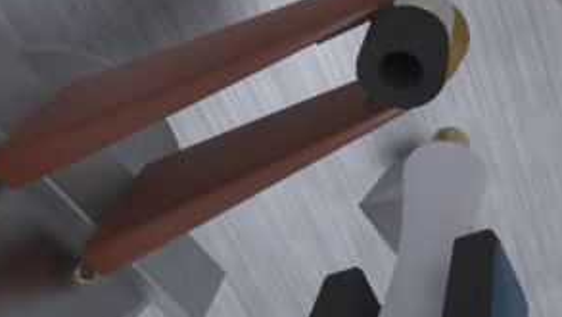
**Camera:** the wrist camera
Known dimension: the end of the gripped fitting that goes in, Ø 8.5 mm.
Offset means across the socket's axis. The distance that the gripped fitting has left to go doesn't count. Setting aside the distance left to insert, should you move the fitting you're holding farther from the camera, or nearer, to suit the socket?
Nearer

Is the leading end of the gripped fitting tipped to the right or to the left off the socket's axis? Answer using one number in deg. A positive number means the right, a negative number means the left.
1

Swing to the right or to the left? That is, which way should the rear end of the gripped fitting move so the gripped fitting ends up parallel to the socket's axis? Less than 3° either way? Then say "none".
none
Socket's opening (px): (400,71)
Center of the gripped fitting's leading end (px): (450,140)
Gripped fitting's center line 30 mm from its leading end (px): (432,264)
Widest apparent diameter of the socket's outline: 45 px
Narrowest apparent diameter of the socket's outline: 37 px
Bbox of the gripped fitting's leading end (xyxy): [434, 126, 467, 153]
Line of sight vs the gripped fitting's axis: 40°
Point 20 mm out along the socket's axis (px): (383,138)
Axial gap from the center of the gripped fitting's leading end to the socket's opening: 2 mm
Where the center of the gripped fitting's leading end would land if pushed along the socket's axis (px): (451,134)
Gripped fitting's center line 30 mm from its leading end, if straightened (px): (437,263)
